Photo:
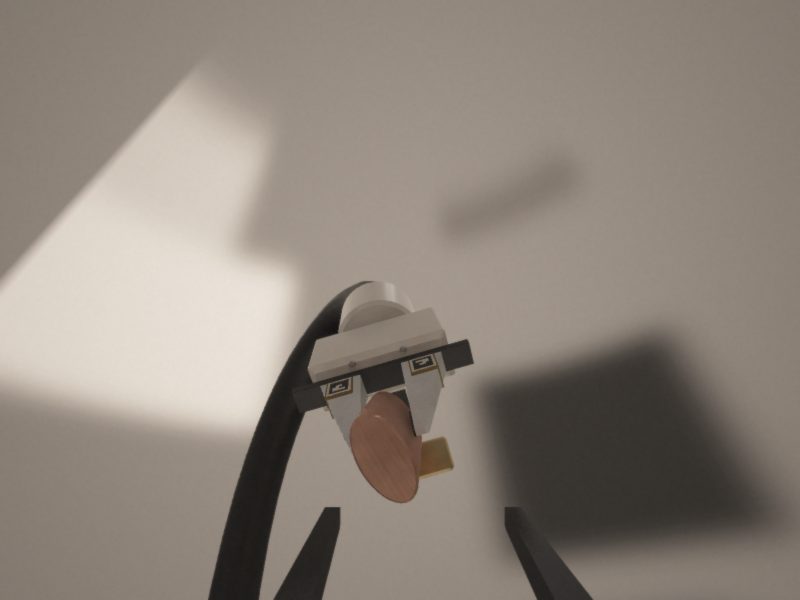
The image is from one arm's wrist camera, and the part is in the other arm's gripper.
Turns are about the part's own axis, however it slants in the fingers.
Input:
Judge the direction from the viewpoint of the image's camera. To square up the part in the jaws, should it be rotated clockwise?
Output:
yes
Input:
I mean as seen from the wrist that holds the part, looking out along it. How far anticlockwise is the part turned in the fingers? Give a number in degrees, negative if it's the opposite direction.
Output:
-17
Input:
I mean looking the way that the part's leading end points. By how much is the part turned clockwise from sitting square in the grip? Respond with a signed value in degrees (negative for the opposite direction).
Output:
17
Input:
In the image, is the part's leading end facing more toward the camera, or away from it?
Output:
toward
